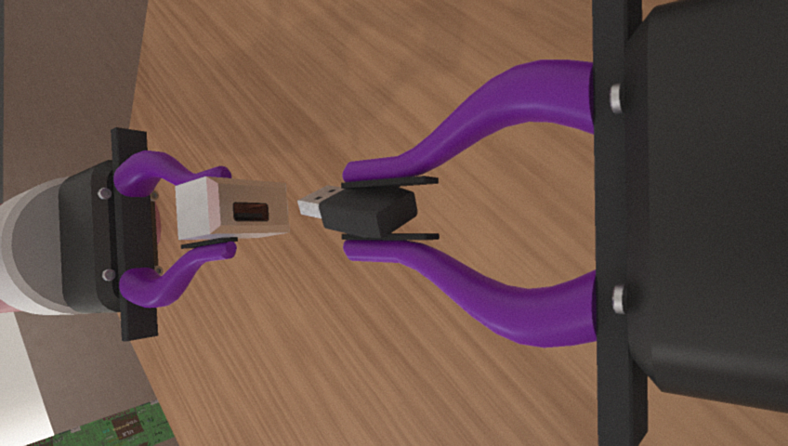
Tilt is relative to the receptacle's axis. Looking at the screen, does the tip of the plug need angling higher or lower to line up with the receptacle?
Lower

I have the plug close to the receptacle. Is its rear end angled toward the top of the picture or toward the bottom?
Bottom

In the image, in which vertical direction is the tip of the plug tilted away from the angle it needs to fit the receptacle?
Up

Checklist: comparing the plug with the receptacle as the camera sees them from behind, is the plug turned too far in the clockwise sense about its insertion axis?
No

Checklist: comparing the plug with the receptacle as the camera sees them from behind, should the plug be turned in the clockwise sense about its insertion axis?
Yes

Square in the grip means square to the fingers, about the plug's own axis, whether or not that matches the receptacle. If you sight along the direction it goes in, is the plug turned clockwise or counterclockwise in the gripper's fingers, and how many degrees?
Counterclockwise, 25.2 degrees

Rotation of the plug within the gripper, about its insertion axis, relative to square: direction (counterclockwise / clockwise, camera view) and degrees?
counterclockwise, 25.2°

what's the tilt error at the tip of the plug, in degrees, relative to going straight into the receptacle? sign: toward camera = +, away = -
-6.3°

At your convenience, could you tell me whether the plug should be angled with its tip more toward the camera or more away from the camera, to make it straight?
Toward

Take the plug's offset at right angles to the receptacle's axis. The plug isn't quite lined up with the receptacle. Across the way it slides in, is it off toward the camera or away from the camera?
away
